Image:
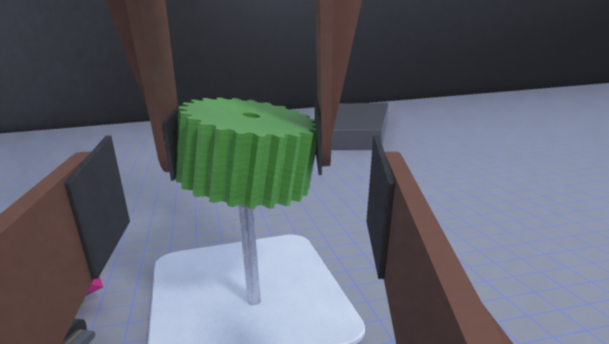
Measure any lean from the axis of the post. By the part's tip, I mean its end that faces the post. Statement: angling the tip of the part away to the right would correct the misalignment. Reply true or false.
true
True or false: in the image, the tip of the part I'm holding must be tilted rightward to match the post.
True
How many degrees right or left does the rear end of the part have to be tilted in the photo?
11° left.
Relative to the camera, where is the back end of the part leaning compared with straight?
Toward the camera
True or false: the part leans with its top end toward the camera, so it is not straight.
True
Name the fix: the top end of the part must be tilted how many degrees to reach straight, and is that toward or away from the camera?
6 degrees away from the camera
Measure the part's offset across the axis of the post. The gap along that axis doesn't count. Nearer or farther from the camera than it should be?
nearer
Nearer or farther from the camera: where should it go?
farther
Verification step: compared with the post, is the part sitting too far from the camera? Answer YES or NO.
NO
